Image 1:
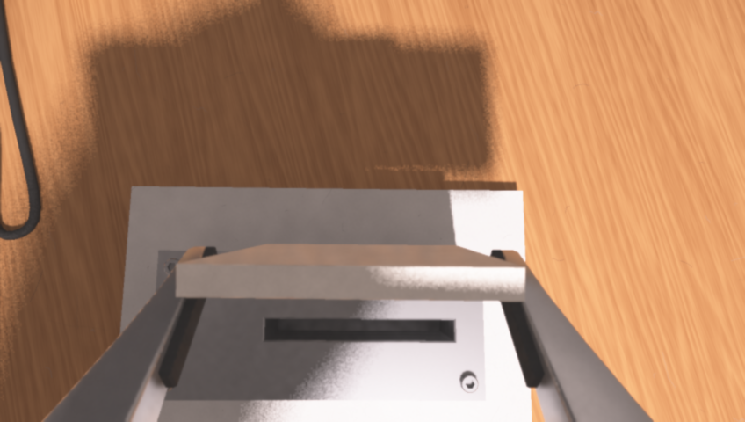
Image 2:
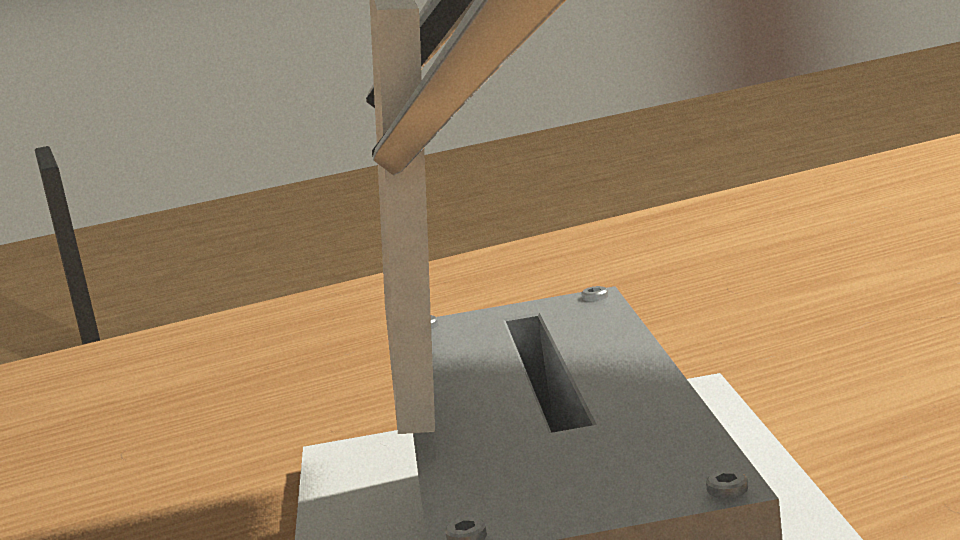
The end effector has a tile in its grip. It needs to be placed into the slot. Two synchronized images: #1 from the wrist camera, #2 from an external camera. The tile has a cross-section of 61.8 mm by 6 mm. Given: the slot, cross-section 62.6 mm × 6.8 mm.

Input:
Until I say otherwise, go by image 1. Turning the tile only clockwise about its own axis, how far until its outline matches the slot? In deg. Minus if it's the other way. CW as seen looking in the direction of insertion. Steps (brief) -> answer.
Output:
Across its leading end, its midline runs from (267, 252) to (457, 254)
Matched to the slot, that would run from (267, 252) to (457, 254)
So it's rolled about 0°
So: 0
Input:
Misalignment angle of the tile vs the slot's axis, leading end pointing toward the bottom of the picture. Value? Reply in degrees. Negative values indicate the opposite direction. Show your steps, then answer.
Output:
Leading end at (362, 253)
50 mm back along its center line: (353, 271)
If it were straight, that would be at (366, 244)
The difference has a component of 27.4 px toward the bottom of the picture
At about 4.69 px/mm, that's 27.4 / 4.69 = 5.8 mm
Its rear end leans asin(5.8 / 50) = 7° that way, so its leading end points toward the top of the picture
So: -7
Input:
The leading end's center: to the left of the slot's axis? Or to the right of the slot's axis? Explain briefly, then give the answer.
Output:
Leading end at (362, 253), slot at (359, 330)
Gap along the axis ≈ 5.0 mm
Pushed straight in, it lands at (361, 254)
Its miss has a component of 1.8 px to the right
Scale that way ≈ 3.01 px/mm
Offset = 1.8 / 3.01 = 0.6 mm
So: right
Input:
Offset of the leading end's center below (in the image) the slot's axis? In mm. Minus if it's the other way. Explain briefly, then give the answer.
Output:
Leading end at (362, 253), slot at (359, 330)
Gap along the axis ≈ 5.0 mm
Pushed straight in, it lands at (361, 254)
Its miss has a component of 75.6 px toward the top of the picture
Scale that way ≈ 3.06 px/mm
Offset = 75.6 / 3.06 = 24.7 mm
So: -24.7
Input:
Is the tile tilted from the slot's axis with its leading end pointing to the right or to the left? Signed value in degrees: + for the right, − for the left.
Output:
3
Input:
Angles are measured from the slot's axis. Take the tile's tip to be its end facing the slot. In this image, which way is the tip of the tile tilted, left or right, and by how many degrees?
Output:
Right, 3 degrees
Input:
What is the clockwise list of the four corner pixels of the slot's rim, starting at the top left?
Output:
(264, 318), (454, 320), (454, 341), (263, 340)
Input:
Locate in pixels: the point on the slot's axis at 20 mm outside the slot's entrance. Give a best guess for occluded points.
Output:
(360, 338)
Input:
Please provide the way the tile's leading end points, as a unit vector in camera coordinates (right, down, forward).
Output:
[0.03, 0.02, 1.00]
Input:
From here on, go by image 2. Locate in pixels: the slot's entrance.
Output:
(543, 364)
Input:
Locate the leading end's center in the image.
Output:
(406, 361)
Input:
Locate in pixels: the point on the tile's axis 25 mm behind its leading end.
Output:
(400, 230)
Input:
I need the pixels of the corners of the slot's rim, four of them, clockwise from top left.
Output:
(505, 319), (537, 313), (593, 424), (551, 431)
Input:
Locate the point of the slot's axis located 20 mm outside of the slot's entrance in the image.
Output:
(529, 261)
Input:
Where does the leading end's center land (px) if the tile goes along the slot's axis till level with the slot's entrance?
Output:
(411, 387)
